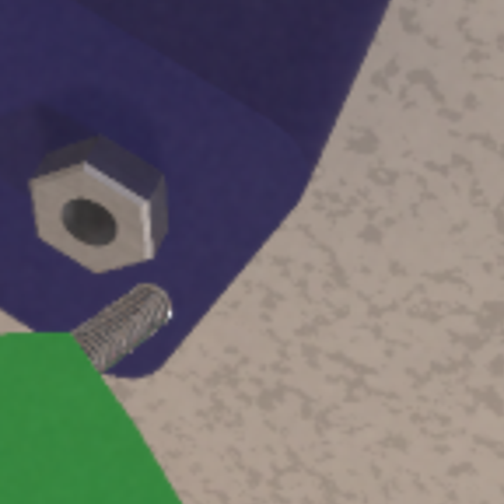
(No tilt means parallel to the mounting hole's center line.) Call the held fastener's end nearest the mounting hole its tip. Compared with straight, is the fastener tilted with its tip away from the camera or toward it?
It's tilted with its tip away from the camera.
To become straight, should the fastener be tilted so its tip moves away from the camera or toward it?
It should be tilted so its tip moves toward the camera.
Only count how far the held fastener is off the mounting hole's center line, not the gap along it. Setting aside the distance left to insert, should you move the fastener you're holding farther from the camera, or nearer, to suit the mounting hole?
Farther
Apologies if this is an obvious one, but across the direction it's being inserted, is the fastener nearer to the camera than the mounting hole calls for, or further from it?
nearer
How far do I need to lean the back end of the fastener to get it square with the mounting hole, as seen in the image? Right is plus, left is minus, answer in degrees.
14°
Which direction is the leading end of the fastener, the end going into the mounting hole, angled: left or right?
right
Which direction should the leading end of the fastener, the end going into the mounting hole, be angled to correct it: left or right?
left
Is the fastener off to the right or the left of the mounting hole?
It's off to the right.
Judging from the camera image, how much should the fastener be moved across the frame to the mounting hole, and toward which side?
6.3 mm toward the left
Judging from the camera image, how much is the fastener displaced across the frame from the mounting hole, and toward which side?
6.3 mm toward the right
